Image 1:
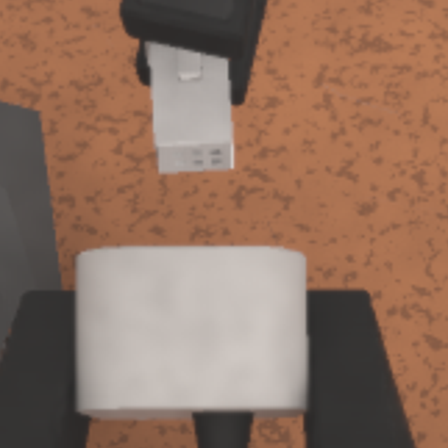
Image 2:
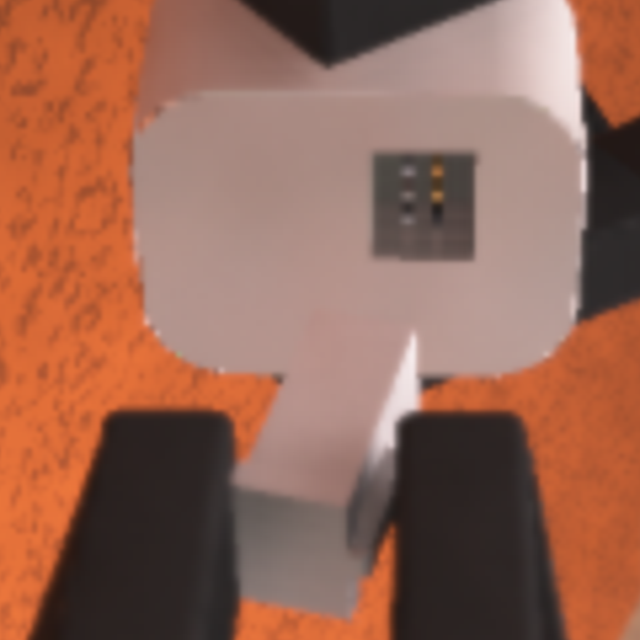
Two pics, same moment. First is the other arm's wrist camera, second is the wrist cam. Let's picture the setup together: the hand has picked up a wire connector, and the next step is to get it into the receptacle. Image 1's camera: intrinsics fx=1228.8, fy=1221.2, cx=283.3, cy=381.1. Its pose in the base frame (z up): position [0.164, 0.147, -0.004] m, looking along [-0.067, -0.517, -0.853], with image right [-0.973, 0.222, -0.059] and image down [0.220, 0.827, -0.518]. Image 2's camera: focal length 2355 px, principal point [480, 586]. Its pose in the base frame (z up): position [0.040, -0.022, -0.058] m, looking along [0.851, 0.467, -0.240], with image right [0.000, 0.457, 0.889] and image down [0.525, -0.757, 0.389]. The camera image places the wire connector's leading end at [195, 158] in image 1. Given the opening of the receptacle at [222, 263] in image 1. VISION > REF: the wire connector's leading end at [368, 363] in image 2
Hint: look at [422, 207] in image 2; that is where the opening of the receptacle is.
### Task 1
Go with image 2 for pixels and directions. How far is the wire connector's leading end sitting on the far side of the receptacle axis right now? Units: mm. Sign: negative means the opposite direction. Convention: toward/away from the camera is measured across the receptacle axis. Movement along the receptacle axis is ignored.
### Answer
3

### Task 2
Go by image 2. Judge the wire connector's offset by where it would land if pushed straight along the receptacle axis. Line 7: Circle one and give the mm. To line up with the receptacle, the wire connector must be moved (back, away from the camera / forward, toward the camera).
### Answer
Forward, toward the camera, 3 mm

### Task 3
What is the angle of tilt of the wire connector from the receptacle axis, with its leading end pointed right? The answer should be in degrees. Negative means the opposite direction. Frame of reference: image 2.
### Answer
15

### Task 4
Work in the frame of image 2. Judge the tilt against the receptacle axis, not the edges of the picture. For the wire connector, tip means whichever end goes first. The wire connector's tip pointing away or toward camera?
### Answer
toward

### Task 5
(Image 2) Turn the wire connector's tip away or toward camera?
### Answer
away

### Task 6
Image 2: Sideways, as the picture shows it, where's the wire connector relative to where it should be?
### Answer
Too far left

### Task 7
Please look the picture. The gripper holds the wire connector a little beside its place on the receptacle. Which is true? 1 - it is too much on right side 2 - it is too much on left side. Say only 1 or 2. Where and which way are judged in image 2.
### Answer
2
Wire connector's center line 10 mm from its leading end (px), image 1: [190, 79]
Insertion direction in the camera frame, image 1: [0.01, 1.00, -0.07]
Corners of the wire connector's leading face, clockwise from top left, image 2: [316, 304], [418, 323], [418, 420], [321, 402]
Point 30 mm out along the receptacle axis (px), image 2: [421, 528]
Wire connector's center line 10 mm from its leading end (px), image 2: [323, 475]
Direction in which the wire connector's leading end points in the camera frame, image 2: [0.24, -0.73, 0.64]
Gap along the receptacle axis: 12 mm
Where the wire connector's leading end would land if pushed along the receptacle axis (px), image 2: [371, 242]
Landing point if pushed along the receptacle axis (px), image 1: [195, 268]
